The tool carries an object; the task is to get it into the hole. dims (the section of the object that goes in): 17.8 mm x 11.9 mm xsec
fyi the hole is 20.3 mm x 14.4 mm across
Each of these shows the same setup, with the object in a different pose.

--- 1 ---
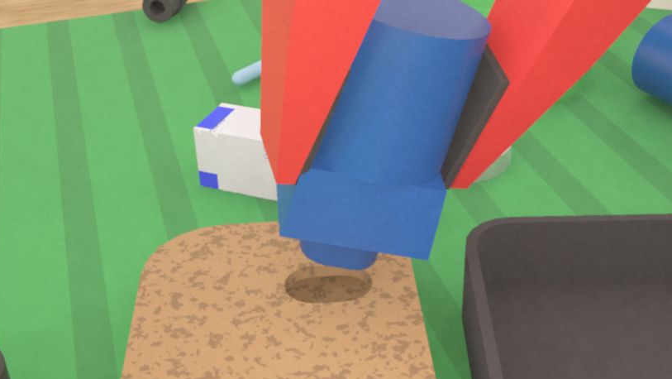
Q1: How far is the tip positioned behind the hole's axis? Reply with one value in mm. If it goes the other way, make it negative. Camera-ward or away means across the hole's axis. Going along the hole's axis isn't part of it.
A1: -1
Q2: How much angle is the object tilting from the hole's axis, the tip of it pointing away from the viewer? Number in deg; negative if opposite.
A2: 0

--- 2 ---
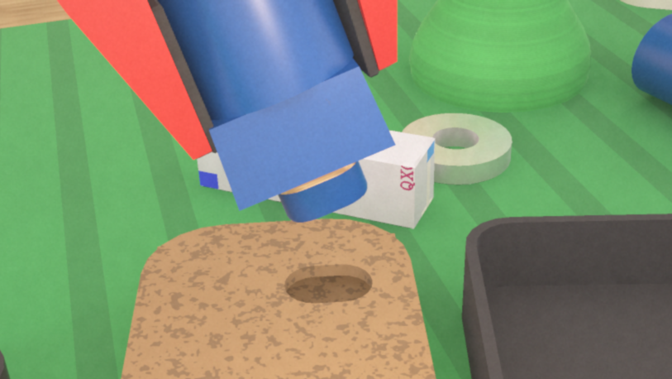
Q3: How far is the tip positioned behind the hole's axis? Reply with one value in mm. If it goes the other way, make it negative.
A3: -10
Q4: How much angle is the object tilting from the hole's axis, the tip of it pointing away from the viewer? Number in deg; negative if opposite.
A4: -10

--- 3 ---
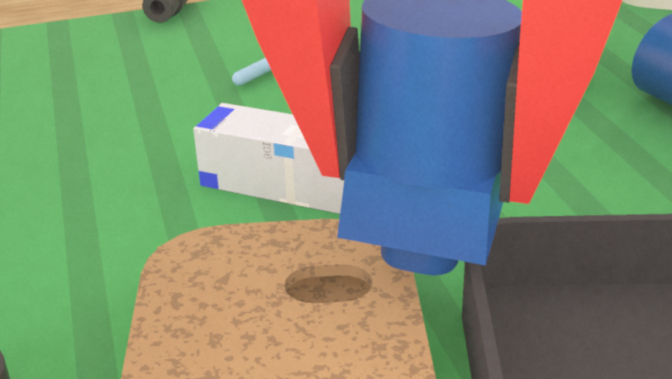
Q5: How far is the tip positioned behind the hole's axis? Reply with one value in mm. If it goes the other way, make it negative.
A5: +3
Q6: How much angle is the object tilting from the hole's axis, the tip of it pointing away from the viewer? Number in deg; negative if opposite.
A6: 0

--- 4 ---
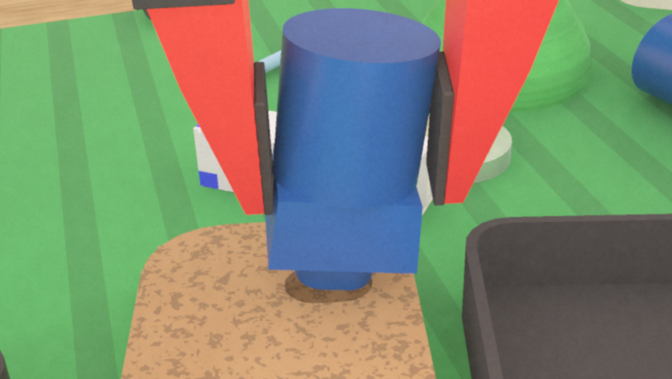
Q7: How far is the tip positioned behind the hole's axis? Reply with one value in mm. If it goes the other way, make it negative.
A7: +1
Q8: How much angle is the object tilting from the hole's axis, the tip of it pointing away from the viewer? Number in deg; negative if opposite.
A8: 0

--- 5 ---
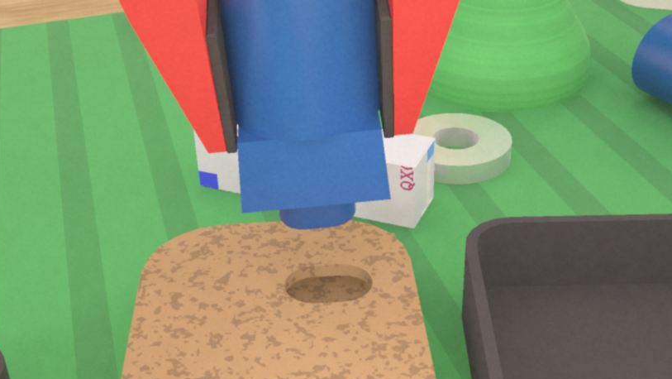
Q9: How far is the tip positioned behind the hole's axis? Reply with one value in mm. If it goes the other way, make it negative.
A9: +9
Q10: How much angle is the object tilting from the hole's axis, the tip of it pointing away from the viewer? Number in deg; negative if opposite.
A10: 0

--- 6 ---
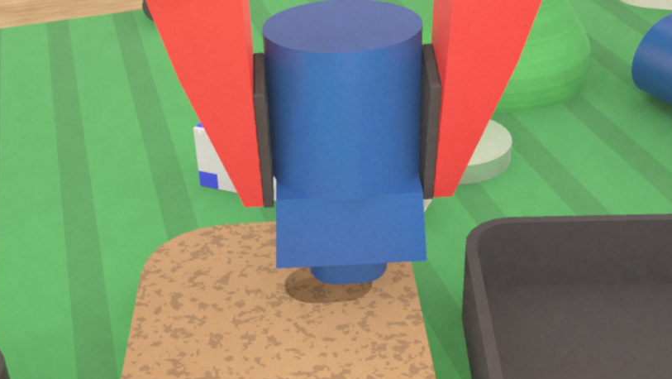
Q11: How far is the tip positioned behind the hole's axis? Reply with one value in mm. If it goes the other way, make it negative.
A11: +1
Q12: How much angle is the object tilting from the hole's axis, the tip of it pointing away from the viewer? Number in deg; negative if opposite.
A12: 0

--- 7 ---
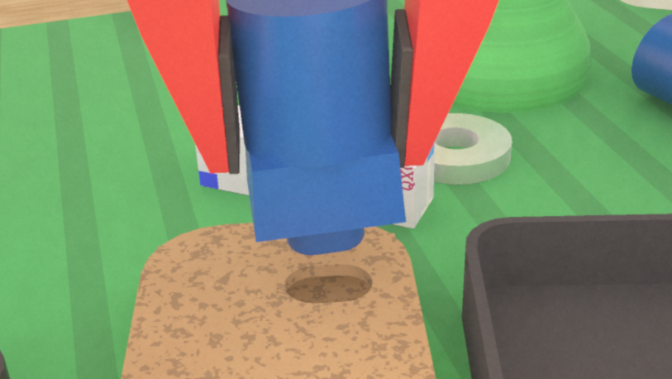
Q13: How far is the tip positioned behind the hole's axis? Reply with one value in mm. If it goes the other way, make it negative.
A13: +4
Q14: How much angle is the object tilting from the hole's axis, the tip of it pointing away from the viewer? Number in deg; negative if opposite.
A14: 0
